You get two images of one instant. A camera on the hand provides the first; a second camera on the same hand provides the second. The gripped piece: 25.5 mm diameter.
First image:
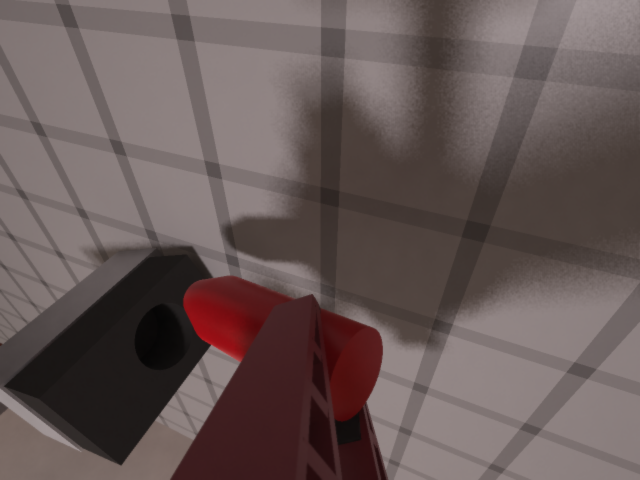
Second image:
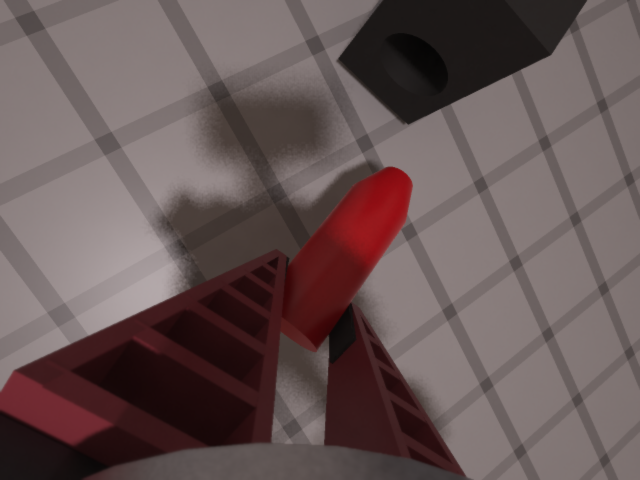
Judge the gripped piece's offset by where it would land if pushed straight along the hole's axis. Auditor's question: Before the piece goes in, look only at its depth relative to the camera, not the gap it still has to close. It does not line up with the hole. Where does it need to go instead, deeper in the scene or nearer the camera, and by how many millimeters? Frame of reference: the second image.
Nearer the camera, 8.8 mm
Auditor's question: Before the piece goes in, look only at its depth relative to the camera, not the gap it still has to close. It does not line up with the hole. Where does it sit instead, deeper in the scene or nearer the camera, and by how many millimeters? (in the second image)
Deeper in the scene, 8.8 mm
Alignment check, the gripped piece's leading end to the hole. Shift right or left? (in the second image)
Left
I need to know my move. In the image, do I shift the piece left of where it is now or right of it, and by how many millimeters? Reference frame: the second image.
Left of it, 21.3 mm
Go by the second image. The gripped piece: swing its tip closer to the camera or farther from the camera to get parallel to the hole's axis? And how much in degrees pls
Closer, 15°
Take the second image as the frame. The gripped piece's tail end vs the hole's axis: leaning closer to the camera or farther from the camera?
Closer
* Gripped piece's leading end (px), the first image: (200, 298)
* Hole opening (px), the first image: (165, 335)
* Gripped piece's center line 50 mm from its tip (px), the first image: (291, 341)
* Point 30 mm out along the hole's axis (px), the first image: (209, 340)
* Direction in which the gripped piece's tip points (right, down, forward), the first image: [-0.76, -0.17, 0.62]
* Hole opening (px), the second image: (412, 66)
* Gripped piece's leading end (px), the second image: (396, 180)
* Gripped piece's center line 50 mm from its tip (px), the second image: (327, 272)
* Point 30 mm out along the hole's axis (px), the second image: (371, 124)
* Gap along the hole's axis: 39.6 mm
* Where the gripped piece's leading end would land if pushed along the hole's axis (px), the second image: (447, 107)
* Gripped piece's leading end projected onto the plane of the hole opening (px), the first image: (141, 296)
